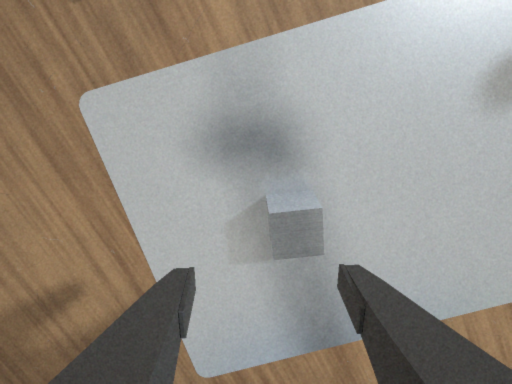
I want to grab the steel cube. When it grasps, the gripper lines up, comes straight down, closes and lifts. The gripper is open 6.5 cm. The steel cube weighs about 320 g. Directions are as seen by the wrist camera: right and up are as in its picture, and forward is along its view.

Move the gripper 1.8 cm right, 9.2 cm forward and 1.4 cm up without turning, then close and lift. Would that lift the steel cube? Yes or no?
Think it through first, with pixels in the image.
Open fingertips: (242, 227) and (333, 225)
Their height above the table: 1.6 cm
Way in: clear.
The fingers overlap it by 1.8 cm from their tips.
Width at the pads: 3.5 cm
Once gripped, the pads press on it head-on.
Weight: about 320 g
Center of mass: (293, 223), 0.3 cm horizontally from the middle of where it's gripped
The pads can hold that.
Answer: Yes

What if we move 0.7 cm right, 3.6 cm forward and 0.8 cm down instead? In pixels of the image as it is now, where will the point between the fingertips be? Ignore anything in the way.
(277, 275)

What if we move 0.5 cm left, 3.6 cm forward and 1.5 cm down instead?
(256, 289)

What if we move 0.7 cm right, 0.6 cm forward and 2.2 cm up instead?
(281, 227)

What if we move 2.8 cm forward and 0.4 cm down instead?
(265, 271)
